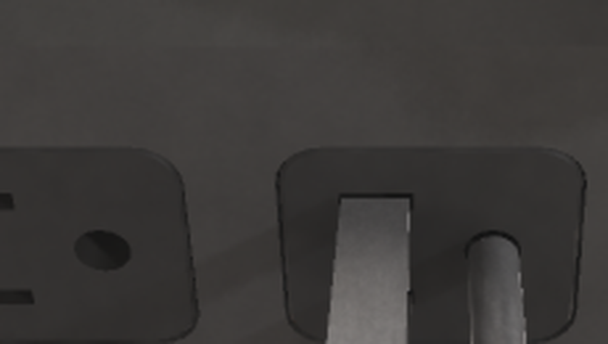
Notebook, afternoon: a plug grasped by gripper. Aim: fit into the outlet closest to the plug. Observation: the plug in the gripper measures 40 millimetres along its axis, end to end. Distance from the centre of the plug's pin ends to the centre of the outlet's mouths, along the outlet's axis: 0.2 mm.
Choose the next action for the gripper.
It's lined up and straight, so push it straight in.
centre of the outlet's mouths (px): (430, 250)
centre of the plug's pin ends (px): (430, 249)
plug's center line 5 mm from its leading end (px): (430, 303)
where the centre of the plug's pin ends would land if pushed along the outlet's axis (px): (430, 248)
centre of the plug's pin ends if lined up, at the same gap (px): (430, 252)
